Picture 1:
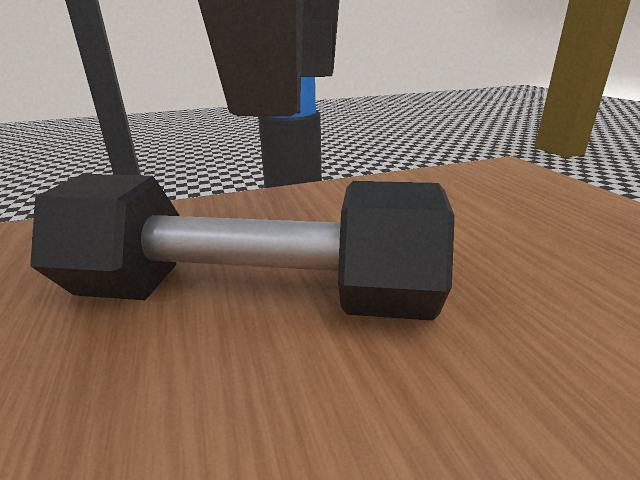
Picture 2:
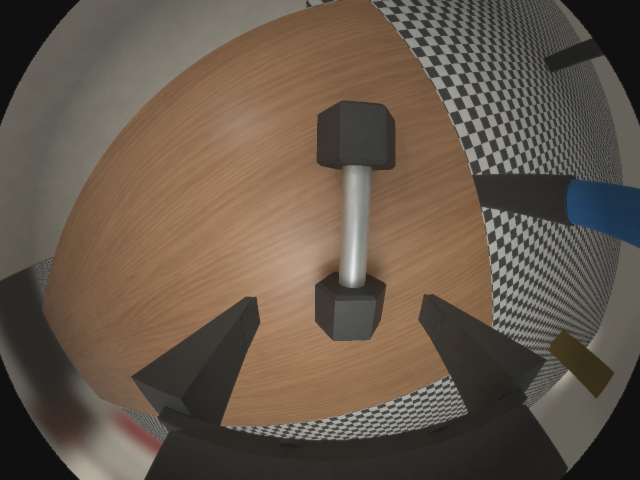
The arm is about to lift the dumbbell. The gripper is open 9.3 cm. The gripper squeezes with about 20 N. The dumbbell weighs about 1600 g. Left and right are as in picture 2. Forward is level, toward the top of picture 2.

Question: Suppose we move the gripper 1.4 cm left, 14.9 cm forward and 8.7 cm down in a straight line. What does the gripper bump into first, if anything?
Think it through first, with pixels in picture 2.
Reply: Path of the gripper's tip: (342, 312) to (319, 98)
Height above the table: 10.4 cm to 1.7 cm
After 10.8 cm, a finger hits the dumbbell at (389, 141).
Answer: The dumbbell
